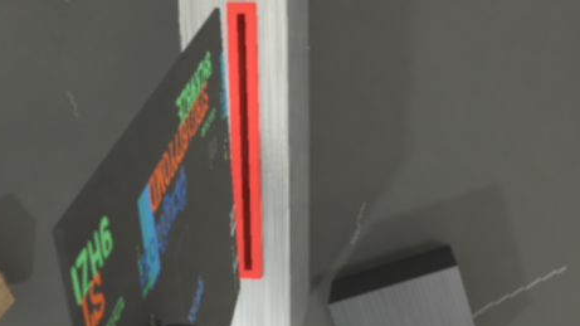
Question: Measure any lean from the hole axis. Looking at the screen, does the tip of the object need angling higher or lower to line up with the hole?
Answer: Lower
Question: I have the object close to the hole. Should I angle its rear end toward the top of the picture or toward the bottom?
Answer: Top
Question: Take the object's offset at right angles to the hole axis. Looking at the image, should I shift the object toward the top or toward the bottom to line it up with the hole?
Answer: Shift it toward the bottom of the image.
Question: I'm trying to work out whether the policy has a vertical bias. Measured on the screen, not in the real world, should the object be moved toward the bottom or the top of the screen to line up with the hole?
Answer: Bottom
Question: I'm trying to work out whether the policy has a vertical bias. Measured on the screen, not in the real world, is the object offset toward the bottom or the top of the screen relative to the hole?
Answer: Top
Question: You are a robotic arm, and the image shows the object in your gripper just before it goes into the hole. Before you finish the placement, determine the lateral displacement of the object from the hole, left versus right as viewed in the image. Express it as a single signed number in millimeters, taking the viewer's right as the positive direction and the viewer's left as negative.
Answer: +1.3 mm
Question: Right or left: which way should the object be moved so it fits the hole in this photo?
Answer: left
